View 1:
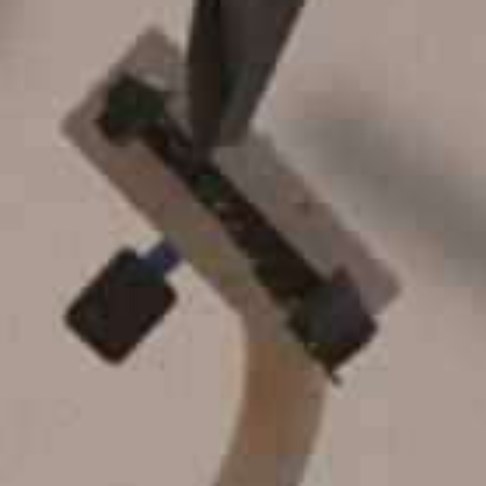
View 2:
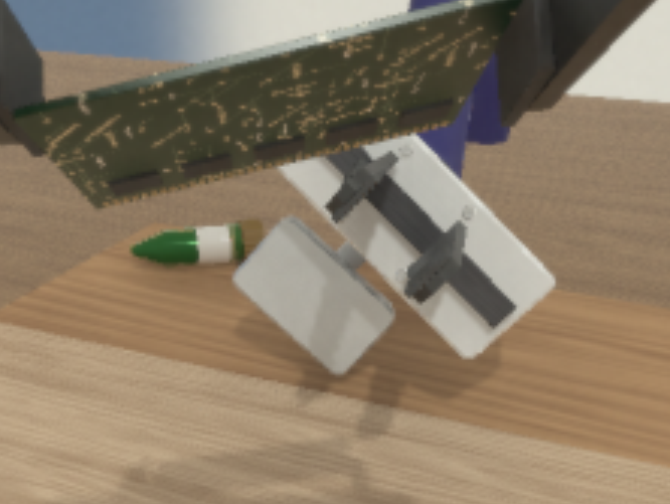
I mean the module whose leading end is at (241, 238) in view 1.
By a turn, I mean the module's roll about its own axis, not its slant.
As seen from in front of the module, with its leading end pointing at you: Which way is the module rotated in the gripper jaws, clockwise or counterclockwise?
Clockwise

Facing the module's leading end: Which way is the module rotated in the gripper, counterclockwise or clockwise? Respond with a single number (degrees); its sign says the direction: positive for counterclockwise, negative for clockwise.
-10.0

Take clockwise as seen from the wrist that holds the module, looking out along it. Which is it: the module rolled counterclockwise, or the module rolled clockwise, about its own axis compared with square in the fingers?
Counterclockwise
